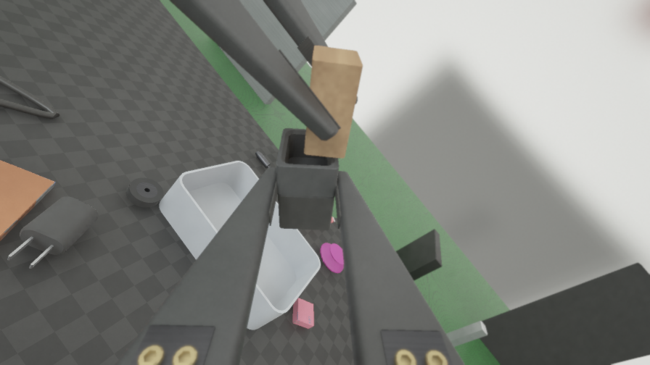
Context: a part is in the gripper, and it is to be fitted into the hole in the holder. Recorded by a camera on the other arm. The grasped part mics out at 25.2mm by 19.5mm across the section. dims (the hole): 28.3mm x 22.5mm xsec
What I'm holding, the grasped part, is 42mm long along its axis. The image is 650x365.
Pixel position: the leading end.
(324, 143)
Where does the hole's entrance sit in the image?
(308, 146)
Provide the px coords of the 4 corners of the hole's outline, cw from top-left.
(289, 131), (329, 133), (331, 164), (283, 161)
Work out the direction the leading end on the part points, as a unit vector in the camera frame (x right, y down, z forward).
[-0.11, 0.78, 0.62]
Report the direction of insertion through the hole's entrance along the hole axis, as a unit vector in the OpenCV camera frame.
[-0.07, 0.75, 0.65]
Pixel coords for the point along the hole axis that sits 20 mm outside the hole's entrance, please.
(310, 109)
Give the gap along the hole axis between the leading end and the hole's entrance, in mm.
3
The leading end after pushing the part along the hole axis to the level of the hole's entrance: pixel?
(324, 147)
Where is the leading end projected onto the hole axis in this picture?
(309, 141)
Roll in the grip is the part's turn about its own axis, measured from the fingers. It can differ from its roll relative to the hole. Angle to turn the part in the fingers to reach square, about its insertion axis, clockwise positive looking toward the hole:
+19°
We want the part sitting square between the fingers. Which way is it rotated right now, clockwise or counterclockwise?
Right now it's rotated counterclockwise, by 19°.
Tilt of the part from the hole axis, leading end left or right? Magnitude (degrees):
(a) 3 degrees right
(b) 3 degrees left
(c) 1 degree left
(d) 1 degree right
b
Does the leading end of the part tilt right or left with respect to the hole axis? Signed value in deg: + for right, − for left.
-3
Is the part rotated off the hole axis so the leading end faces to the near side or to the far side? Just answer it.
near side
